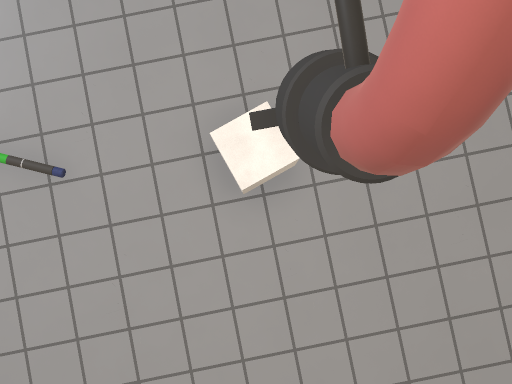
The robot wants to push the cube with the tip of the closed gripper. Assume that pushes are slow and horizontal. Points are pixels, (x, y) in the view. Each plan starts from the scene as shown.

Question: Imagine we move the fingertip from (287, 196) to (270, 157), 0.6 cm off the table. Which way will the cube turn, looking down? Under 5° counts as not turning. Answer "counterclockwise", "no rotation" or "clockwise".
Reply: counterclockwise

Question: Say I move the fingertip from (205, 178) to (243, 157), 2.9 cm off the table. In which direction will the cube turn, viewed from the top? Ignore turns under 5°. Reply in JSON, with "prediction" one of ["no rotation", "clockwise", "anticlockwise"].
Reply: {"prediction": "no rotation"}

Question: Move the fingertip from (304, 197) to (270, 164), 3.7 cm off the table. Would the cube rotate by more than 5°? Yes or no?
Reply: No

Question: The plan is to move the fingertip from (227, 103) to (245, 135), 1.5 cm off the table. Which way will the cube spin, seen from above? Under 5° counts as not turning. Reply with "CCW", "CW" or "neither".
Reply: neither
